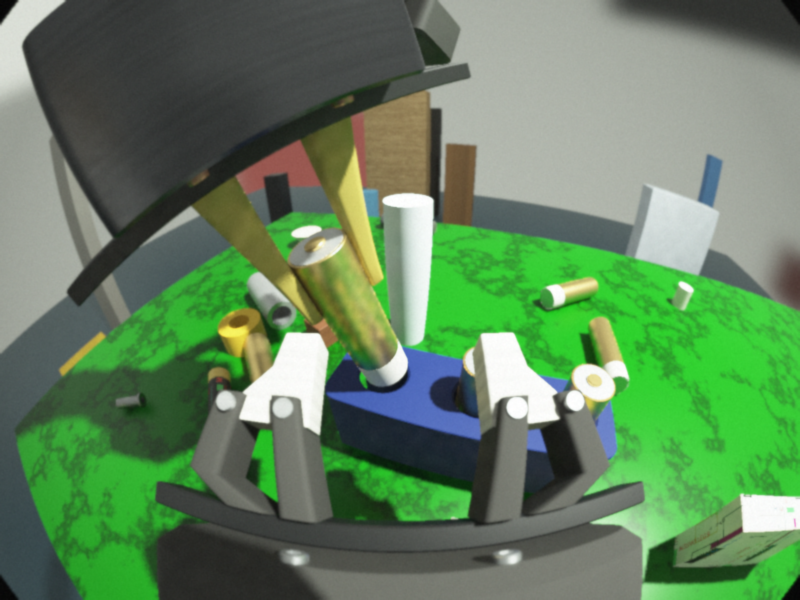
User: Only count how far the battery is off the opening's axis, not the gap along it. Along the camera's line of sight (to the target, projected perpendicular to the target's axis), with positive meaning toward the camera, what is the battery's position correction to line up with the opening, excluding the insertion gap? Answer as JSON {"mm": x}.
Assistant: {"mm": -1.4}

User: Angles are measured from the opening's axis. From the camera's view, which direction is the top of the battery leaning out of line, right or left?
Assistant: Left

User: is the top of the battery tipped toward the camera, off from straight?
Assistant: yes

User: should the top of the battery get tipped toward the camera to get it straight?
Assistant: no

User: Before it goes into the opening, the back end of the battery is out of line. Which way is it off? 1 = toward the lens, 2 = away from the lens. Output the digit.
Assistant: 1

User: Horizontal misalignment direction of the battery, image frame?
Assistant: right

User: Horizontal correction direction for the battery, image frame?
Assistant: left

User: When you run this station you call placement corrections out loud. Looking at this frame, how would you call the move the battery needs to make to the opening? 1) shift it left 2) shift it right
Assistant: 1
